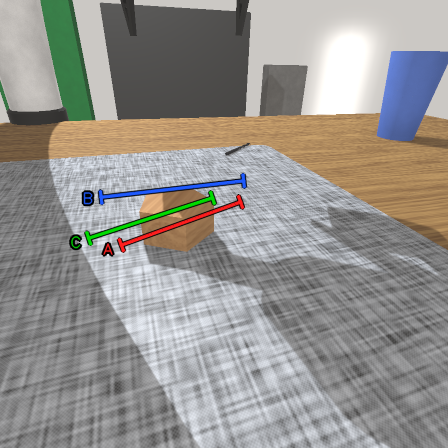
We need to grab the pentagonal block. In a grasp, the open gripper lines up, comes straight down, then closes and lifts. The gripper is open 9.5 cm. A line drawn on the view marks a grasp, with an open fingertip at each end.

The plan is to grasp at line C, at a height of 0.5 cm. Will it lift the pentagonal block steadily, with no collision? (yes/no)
no
